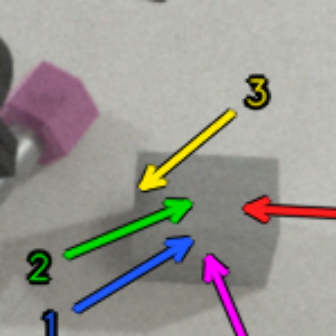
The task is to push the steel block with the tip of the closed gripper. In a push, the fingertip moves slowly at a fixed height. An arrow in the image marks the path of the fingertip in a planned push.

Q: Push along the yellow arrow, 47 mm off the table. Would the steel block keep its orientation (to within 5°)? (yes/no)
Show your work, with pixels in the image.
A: The push goes from (231, 113) to (143, 186).
In the image, it goes mostly left.
The center of mass is at (202, 220). Projected to the push's height, it's at (205, 202).
The push's line passes above the center of mass.
Pushing left, above the center of mass, turns it counterclockwise.
Answer: no
